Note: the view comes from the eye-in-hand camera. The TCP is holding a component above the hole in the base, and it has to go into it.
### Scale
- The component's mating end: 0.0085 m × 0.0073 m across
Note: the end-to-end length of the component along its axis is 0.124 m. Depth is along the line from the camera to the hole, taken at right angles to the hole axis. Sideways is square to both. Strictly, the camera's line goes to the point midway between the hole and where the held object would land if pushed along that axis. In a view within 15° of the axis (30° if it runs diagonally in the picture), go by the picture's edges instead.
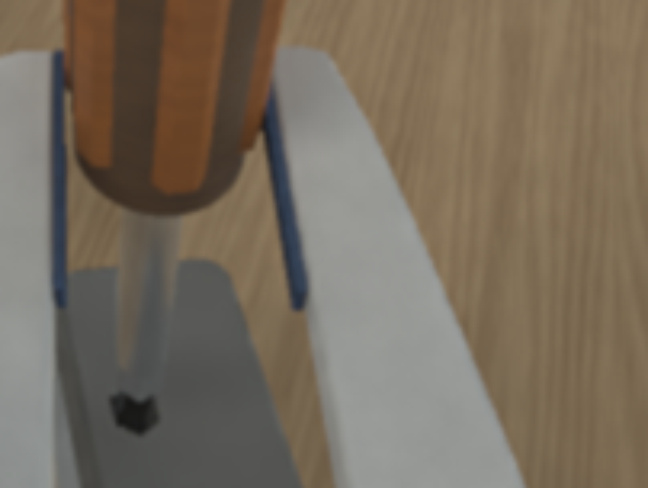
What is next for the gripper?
Swing the component's upper end 4° right and 6° farther from the camera, pivoting on its tip. Turn it 11° counterclockwise, as seen from its upper end. Shift the component 1 mm right and 1 mm closer to the camera. Then push it straight in.
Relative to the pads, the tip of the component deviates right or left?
left
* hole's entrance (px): (134, 409)
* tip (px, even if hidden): (138, 377)
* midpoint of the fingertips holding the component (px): (158, 59)
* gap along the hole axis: 8 mm
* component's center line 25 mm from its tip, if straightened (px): (158, 298)
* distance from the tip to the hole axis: 2 mm
